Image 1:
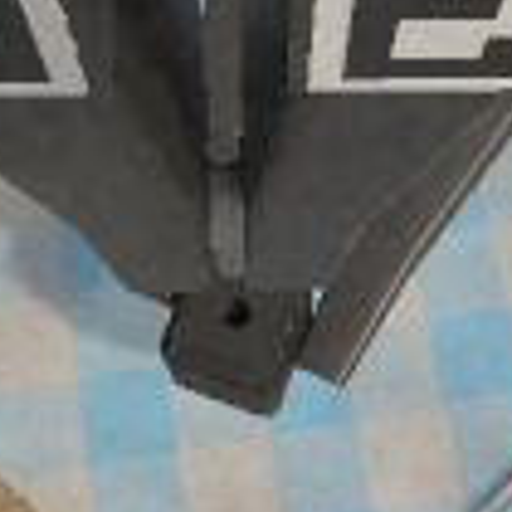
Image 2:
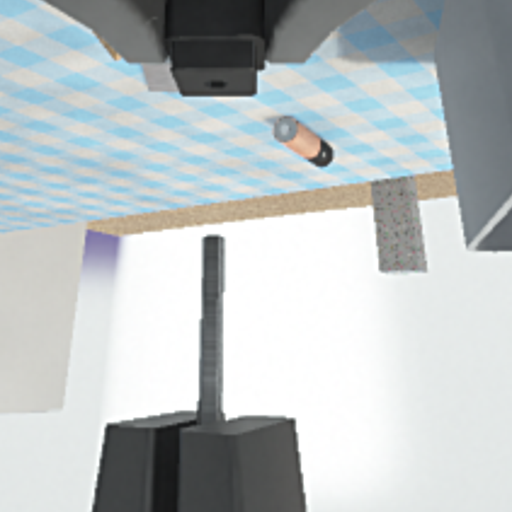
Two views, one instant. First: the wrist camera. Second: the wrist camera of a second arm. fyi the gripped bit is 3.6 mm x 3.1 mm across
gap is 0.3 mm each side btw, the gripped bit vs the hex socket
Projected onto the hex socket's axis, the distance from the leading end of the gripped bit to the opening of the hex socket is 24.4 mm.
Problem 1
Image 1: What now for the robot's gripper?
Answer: It's lined up and straight, so slide it straight in.
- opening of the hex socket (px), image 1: [235, 313]
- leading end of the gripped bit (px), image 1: [232, 264]
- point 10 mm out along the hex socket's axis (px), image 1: [233, 295]
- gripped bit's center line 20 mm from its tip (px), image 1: [227, 206]
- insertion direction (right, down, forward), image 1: [-0.03, 0.30, 0.95]
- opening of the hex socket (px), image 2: [215, 84]
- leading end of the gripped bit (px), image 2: [213, 235]
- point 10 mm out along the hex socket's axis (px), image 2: [214, 142]
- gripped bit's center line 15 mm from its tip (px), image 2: [211, 348]
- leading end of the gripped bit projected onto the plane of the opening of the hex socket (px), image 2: [217, 84]
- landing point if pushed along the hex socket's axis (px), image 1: [238, 313]
